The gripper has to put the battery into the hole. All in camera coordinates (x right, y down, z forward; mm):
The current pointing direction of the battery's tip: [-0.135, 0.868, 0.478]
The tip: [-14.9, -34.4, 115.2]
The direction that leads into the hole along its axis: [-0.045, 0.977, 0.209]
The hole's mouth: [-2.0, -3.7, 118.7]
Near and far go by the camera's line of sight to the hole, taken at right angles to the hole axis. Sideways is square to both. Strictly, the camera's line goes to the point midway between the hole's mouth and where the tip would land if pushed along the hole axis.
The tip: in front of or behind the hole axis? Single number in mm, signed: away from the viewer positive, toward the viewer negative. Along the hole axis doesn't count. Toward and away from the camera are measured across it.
+4.0

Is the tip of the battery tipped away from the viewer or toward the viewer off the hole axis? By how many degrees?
17 degrees away

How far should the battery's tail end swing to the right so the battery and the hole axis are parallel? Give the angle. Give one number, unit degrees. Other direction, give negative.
-4

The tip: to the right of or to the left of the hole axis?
left
